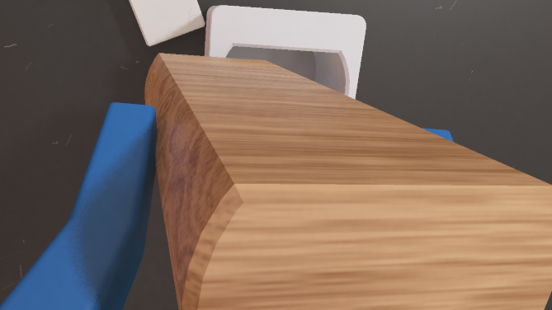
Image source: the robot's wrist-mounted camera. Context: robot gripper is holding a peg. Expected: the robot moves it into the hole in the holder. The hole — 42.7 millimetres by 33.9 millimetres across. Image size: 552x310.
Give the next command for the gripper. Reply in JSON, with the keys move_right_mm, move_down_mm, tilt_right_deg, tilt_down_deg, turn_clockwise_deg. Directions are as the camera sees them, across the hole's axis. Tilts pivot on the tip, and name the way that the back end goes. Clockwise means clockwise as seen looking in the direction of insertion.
{"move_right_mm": 23.9, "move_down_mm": -0.4, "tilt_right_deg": -8, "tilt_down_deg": -1, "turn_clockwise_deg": -1}
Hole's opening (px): (282, 88)
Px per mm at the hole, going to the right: 3.0
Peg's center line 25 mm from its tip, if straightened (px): (212, 111)
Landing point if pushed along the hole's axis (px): (209, 90)
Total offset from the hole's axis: 23.9 mm
